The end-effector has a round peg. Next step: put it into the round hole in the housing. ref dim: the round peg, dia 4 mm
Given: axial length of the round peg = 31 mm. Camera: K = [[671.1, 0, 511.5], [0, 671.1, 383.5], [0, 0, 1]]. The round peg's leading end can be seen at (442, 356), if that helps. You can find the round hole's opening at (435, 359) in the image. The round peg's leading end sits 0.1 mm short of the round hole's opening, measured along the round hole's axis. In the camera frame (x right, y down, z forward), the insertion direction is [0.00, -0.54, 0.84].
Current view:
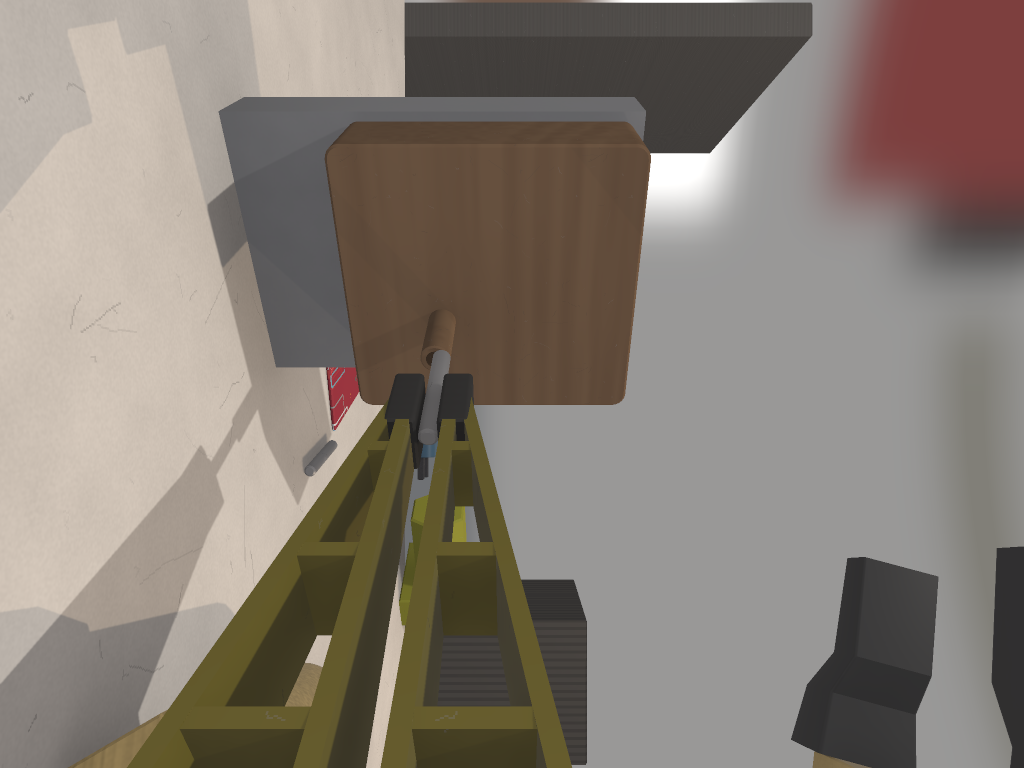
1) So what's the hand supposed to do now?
Move the round peg 1 mm left and 1 mm farther from the camera. Then push it straight in.

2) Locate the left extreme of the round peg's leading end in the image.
(435, 355)

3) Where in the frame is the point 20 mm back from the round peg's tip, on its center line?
(433, 406)

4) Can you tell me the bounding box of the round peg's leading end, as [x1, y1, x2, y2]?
[435, 350, 448, 361]

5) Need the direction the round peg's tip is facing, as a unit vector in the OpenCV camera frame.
[0.00, -0.54, 0.84]

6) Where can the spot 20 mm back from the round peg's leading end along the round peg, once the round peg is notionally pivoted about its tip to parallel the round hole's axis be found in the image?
(433, 406)

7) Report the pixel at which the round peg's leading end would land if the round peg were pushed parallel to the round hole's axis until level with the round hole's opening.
(442, 355)
